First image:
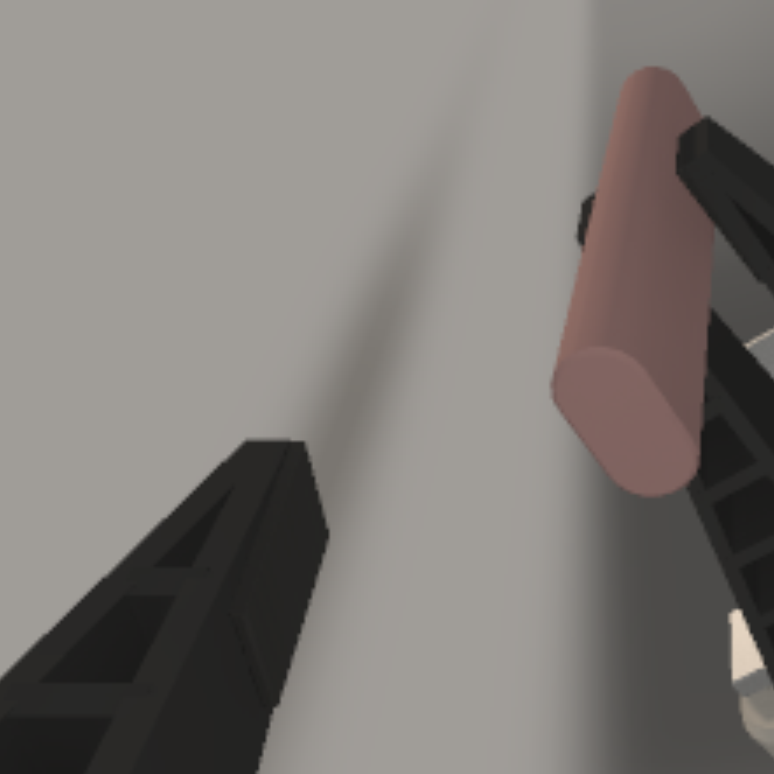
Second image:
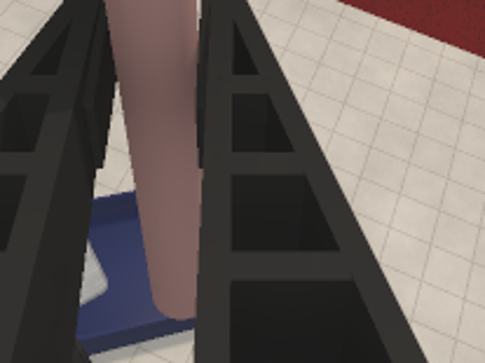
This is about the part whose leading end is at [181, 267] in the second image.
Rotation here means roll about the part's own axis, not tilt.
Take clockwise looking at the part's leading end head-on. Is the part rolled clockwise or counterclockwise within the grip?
clockwise
